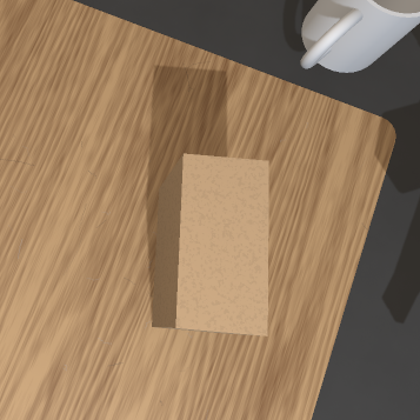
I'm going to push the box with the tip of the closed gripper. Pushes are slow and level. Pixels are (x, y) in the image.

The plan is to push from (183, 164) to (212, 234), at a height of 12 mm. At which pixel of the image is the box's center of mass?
(205, 251)

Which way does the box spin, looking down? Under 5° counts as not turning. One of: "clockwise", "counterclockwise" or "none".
clockwise
